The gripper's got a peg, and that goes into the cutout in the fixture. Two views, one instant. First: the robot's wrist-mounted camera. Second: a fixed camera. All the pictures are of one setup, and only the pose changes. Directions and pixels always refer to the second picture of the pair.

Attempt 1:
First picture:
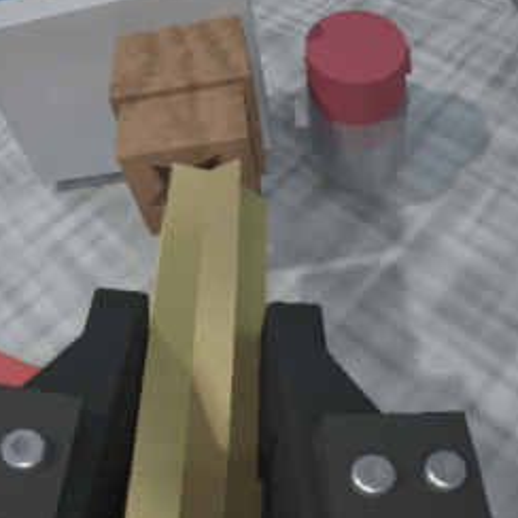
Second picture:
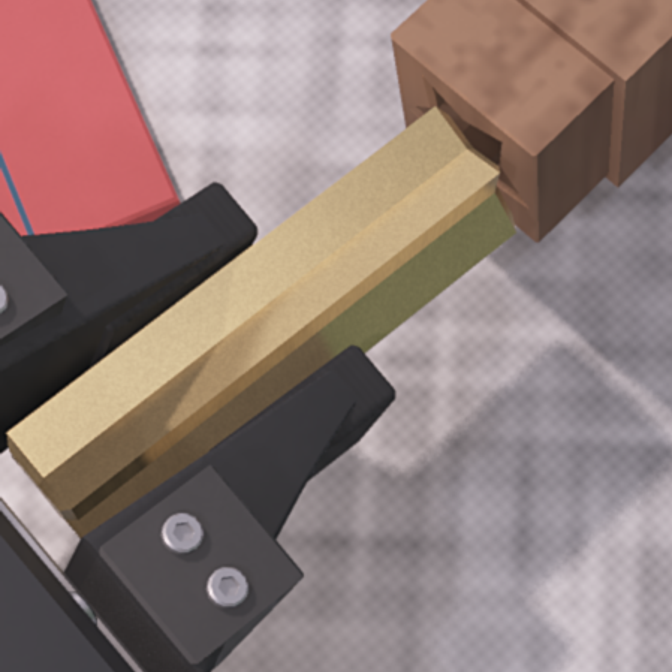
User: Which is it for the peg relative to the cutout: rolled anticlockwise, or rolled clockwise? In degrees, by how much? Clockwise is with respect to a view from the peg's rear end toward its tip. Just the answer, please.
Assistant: 2° clockwise

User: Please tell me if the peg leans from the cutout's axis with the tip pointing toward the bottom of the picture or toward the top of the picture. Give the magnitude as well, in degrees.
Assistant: 6° down

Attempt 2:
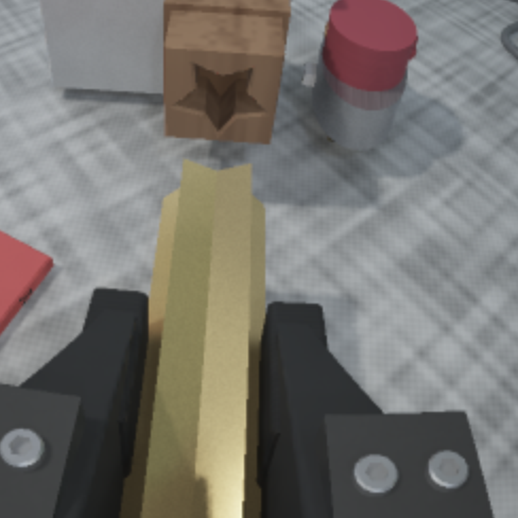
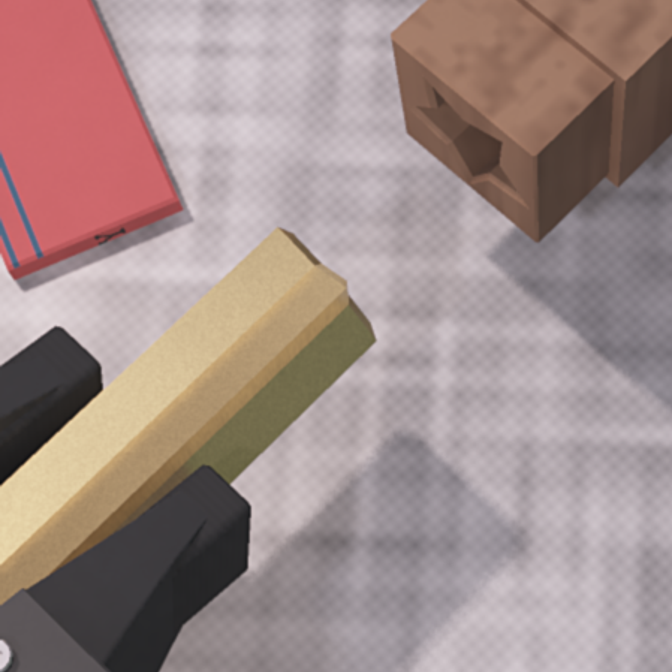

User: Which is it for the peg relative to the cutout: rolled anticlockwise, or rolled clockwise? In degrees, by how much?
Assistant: 0°

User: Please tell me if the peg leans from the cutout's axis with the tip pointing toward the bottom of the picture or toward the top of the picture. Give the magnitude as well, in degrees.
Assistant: 0°

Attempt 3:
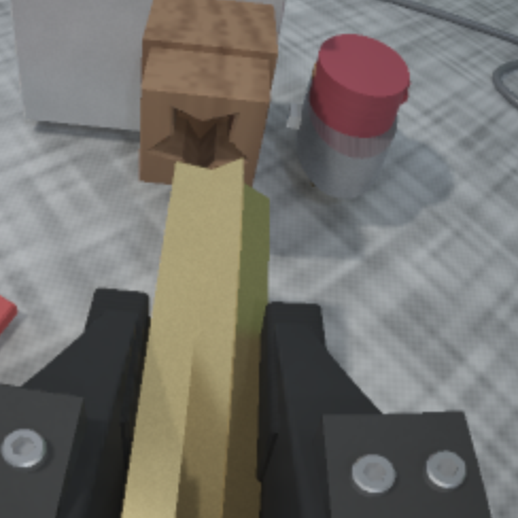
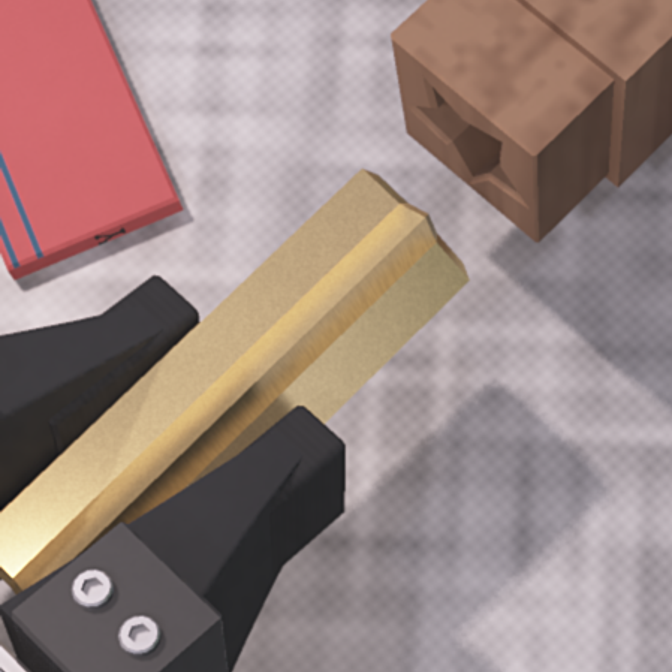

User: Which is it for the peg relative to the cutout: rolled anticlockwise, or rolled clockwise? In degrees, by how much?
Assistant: 14° anticlockwise

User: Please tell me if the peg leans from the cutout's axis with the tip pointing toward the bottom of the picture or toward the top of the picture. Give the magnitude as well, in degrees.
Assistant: 0°

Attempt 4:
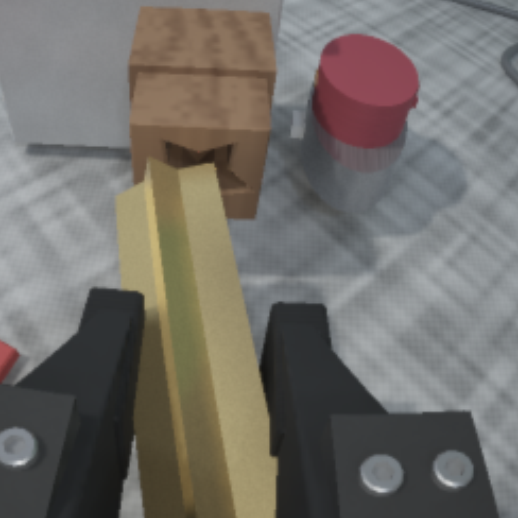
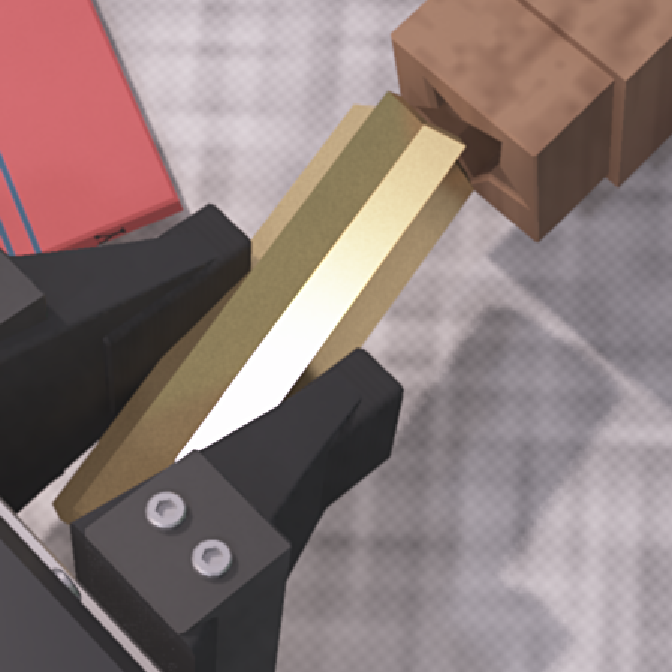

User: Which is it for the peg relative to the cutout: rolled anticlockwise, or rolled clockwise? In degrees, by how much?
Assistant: 15° clockwise

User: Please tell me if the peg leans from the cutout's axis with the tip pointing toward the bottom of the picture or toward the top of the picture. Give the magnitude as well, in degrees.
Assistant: 9° up
